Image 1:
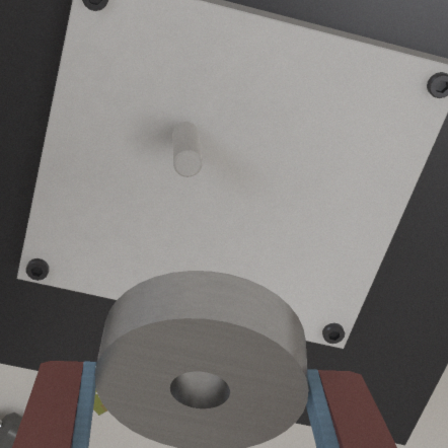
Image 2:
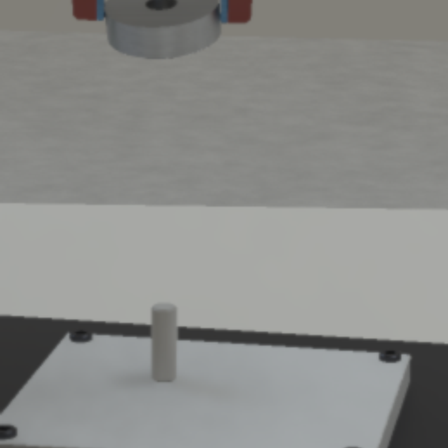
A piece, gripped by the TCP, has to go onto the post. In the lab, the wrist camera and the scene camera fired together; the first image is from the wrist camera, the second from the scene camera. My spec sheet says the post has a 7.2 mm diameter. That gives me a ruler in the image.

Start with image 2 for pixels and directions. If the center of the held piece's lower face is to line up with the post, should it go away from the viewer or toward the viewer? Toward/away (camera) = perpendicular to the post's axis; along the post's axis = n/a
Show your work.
Image 2: leading end at (164, 34), post at (164, 306)
Image 1: leading end at (203, 341), post at (187, 164)
Let g be the gap along the axis, d the offset away from image 2's camera, and s the offset to the right in image 2
s ≈ 0.0 mm
In image 2 it looks 74.5 mm out along the axis: 0.95 g + 0.3 d = 74.5
In image 1 it looks 27.5 mm out along the axis: 0.4 g - 0.91 d + 0.11 s = 27.5
Solving: g = 77.2 mm, d = 3.7 mm
Final answer: toward
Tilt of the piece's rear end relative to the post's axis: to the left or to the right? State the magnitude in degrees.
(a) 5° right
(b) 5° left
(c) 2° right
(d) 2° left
b
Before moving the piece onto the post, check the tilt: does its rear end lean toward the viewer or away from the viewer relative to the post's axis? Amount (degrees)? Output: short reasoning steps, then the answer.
If it were straight, the piece would be seen about 79° from end-on
It's seen about 65° from end-on
Its rear end leans 79 - 65 = 14° toward the viewer, so its leading end points away from the viewer
Final answer: toward, 14°
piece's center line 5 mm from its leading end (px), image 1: (201, 366)
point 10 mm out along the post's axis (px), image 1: (189, 181)
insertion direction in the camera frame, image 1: [0.01, -0.44, 0.90]
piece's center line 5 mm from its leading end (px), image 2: (163, 18)
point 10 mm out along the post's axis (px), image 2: (164, 272)
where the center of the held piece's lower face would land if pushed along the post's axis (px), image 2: (164, 302)
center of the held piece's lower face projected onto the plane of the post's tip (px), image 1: (188, 152)
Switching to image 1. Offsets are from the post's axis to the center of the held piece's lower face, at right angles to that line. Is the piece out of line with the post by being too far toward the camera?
Yes
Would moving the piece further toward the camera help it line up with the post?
No
